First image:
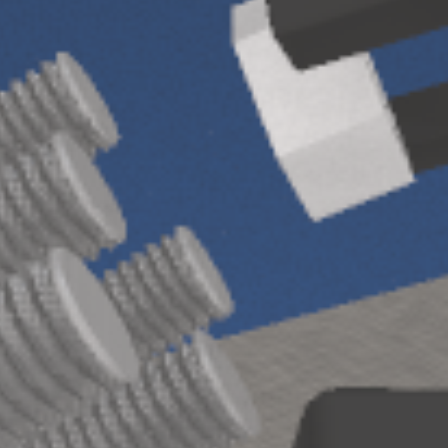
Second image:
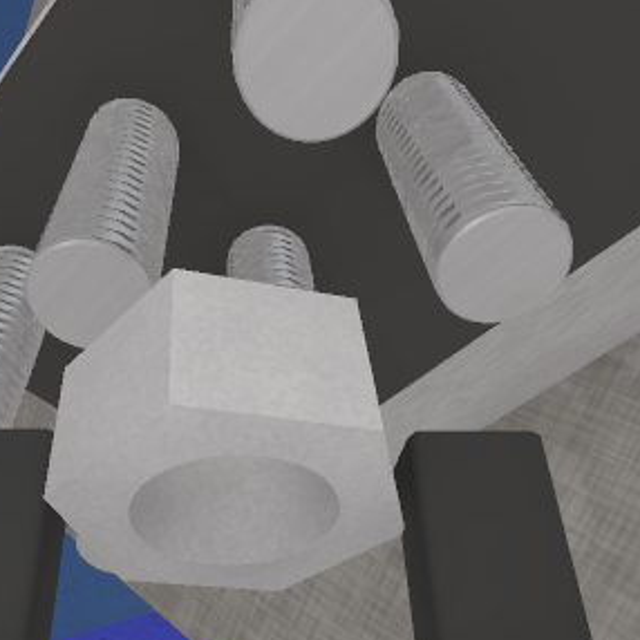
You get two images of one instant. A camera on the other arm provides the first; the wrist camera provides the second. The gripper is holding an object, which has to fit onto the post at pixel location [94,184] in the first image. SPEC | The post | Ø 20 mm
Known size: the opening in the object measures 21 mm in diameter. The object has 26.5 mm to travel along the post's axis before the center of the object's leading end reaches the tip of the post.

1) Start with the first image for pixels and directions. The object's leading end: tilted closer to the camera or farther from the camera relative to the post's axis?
farther

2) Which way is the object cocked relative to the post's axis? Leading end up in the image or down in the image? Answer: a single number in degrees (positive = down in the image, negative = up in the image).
-9

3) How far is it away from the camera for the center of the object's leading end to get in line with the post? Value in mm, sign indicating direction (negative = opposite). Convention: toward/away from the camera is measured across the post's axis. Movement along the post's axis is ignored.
-20.9
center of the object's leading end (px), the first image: (271, 114)
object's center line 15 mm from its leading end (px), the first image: (360, 76)
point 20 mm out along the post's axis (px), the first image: (208, 113)
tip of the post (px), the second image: (90, 300)
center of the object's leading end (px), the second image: (229, 387)
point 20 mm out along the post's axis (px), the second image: (65, 386)
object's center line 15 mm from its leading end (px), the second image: (234, 499)
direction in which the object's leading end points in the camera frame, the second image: [-0.04, -0.78, 0.63]
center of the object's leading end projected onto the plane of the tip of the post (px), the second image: (231, 268)
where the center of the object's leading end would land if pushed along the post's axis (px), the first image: (131, 200)

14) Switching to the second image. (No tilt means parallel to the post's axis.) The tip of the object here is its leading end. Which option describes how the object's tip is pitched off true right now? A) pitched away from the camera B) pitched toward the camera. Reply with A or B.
B

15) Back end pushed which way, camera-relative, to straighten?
Toward the camera.
